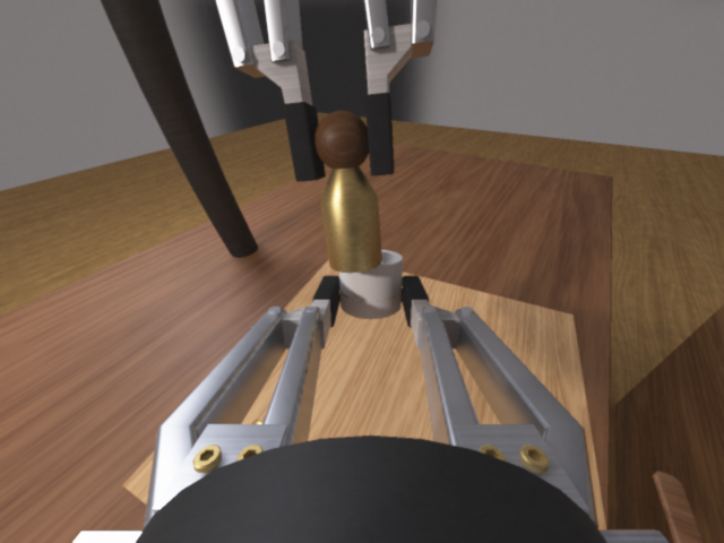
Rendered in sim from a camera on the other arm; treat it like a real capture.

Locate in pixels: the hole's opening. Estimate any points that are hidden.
(370, 256)
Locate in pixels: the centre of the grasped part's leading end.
(356, 262)
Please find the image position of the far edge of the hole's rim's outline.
(370, 250)
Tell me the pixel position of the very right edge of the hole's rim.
(394, 256)
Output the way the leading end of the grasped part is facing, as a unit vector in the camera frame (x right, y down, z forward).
[0.08, 0.92, 0.37]
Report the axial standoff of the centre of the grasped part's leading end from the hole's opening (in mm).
2.4 mm
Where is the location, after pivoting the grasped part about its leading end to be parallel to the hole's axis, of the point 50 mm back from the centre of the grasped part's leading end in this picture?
(354, 153)
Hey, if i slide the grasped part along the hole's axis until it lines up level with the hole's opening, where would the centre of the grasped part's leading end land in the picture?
(356, 267)
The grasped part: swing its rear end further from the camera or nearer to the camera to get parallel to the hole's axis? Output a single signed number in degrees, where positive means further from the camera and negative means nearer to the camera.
5
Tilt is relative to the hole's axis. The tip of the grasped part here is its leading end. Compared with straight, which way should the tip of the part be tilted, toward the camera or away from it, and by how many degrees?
Toward the camera, 5°
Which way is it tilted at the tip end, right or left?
right
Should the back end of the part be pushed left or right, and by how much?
Right, 5°
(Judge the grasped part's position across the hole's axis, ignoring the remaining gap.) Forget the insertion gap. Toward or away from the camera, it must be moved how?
Away from the camera
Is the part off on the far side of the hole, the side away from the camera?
No
